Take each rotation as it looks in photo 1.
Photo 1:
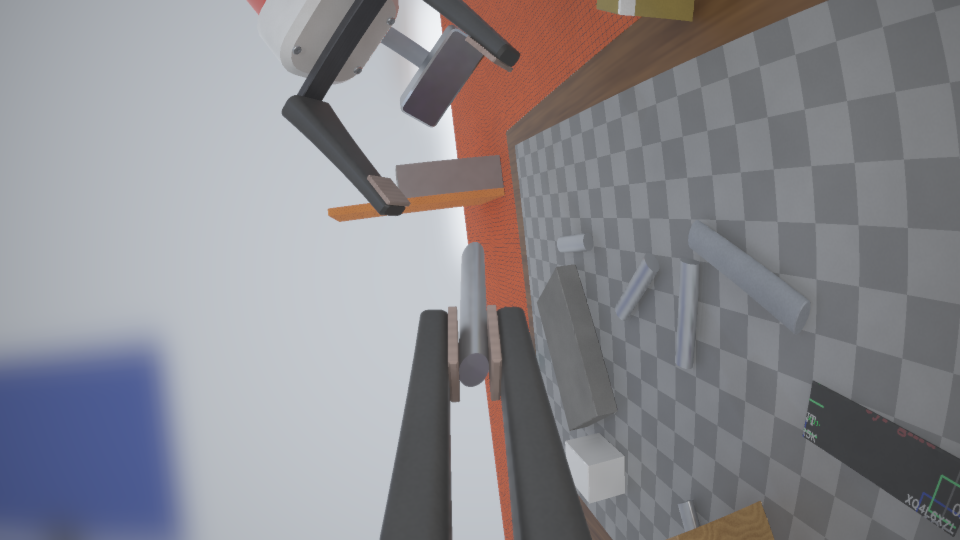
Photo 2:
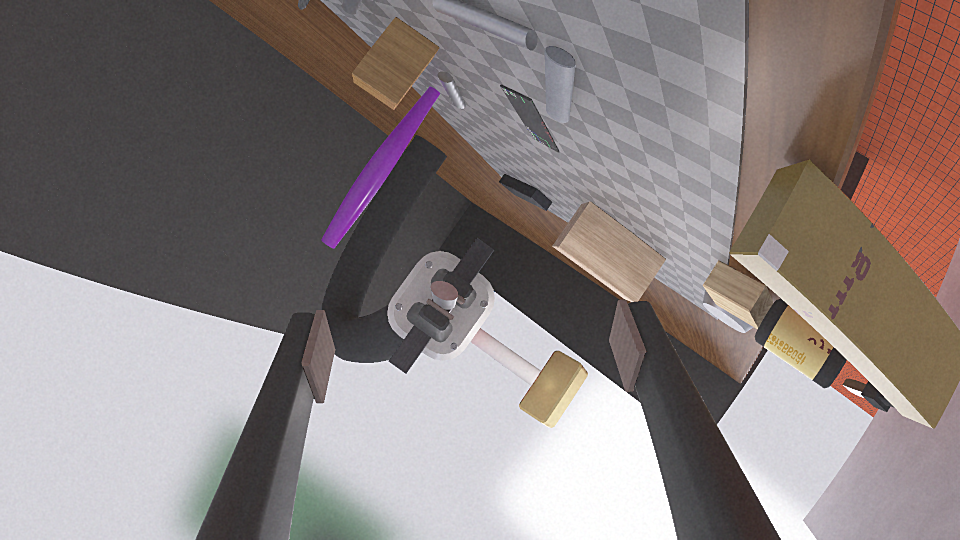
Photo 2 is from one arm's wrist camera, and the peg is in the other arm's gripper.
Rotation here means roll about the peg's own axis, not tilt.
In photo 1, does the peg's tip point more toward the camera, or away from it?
away
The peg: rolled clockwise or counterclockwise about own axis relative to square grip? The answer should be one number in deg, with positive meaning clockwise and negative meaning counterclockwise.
+11.9
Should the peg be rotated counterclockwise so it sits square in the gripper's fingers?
yes
